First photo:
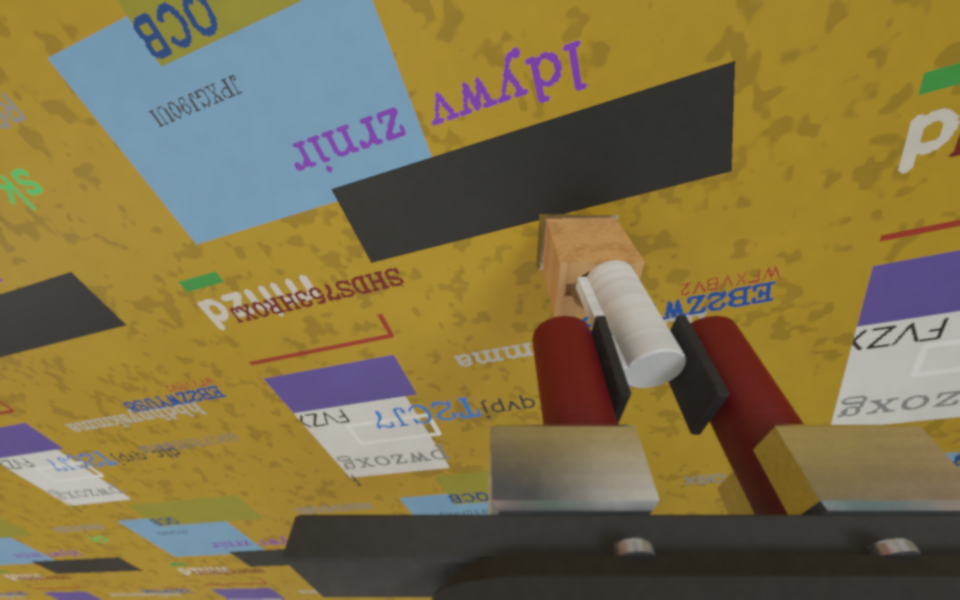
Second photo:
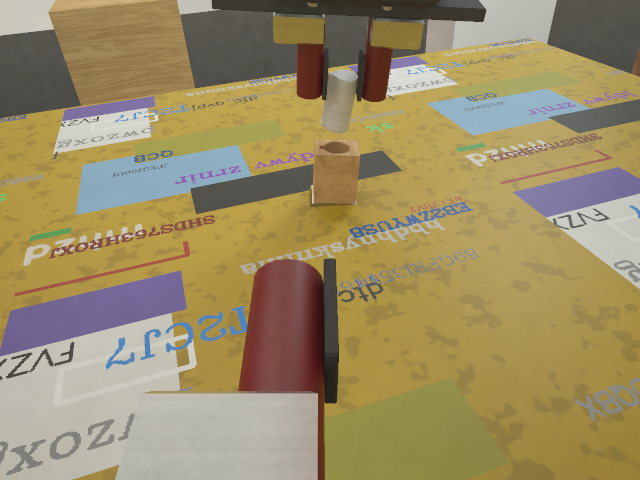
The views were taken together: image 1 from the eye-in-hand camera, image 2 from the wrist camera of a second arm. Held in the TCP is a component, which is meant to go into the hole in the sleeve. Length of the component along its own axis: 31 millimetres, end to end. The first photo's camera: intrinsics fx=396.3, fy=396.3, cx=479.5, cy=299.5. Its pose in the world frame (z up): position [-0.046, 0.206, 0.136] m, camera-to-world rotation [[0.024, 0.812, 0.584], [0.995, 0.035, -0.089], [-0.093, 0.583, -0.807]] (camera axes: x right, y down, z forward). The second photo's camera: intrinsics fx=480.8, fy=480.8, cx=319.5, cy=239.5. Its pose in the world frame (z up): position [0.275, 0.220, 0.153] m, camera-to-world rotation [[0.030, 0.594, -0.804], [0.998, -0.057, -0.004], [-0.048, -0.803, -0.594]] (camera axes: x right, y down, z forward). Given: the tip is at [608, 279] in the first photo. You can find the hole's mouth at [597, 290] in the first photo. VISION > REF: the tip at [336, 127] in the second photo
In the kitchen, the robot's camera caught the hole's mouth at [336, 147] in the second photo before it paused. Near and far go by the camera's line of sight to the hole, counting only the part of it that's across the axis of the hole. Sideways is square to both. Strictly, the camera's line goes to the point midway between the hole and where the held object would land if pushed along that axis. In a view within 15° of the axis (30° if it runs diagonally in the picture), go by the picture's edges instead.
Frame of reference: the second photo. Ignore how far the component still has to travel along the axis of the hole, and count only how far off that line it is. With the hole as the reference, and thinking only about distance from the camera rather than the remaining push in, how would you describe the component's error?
Further from the camera than the target
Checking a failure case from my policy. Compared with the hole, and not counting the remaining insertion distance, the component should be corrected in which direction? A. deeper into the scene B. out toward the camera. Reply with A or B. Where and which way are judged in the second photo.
B
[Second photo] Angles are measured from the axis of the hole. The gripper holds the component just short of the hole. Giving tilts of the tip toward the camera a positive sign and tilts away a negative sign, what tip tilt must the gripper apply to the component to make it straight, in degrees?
+7°
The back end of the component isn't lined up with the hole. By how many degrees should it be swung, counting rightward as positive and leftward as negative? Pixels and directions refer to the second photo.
-6°
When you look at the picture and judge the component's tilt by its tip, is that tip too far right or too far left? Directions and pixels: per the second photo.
The tip is too far left.
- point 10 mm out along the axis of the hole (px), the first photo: [605, 310]
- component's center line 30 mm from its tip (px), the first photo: [652, 365]
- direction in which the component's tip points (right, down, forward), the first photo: [-0.09, -0.68, 0.73]
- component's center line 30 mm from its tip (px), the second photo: [345, 77]
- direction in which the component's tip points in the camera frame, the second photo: [-0.14, 0.72, 0.68]
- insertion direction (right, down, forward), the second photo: [-0.04, 0.80, 0.59]
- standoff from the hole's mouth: 8.2 mm
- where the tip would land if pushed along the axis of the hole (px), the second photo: [335, 140]
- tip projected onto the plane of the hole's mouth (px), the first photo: [601, 264]
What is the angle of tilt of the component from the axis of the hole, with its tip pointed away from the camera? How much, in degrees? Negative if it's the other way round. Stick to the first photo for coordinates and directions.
-9
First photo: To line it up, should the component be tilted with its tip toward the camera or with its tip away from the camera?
Tilt it 9° with its tip away from the camera.
